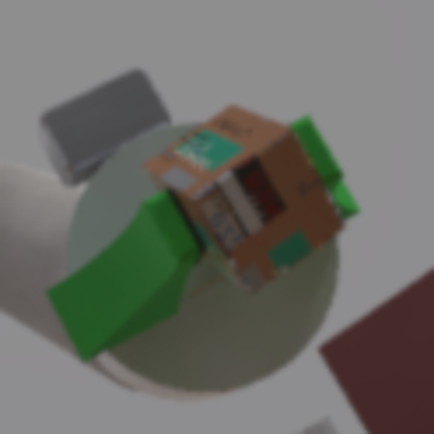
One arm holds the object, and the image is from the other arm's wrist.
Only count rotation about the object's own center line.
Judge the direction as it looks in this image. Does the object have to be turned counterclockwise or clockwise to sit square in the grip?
Clockwise
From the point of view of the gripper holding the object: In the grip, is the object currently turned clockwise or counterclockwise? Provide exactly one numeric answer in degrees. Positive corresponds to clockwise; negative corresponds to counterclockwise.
7
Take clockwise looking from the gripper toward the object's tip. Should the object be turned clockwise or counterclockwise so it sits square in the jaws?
Counterclockwise
